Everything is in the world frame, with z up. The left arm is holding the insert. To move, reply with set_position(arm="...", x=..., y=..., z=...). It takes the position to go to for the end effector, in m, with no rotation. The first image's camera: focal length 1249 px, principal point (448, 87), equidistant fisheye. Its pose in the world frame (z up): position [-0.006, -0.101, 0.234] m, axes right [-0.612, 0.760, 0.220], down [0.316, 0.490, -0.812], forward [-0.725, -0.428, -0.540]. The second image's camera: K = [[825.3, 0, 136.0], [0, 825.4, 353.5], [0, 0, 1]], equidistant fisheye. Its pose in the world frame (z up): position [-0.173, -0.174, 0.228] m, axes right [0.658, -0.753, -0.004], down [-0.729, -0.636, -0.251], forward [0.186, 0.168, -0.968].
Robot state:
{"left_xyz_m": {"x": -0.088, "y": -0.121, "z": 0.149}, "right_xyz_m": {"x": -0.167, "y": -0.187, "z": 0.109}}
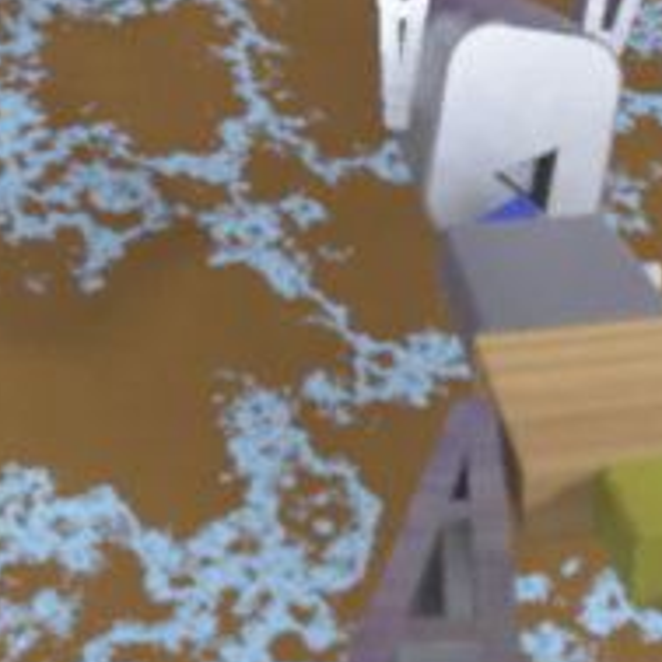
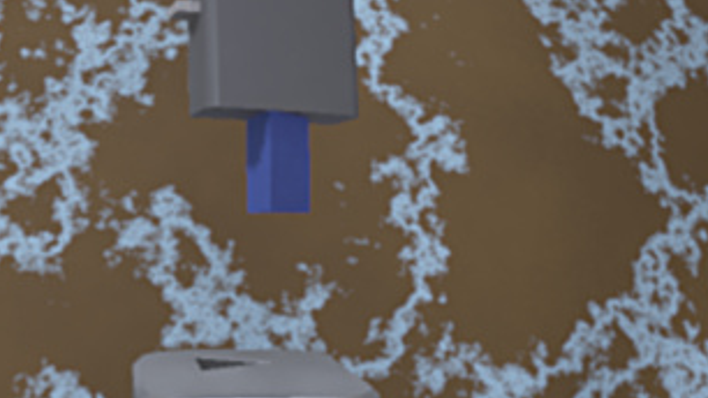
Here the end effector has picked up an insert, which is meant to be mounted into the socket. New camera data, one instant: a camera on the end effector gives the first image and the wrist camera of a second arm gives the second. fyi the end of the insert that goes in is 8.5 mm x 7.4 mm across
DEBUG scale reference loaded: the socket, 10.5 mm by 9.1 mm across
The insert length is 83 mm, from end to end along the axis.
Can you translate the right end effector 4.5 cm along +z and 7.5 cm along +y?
set_position(arm="right", x=-0.167, y=-0.112, z=0.154)
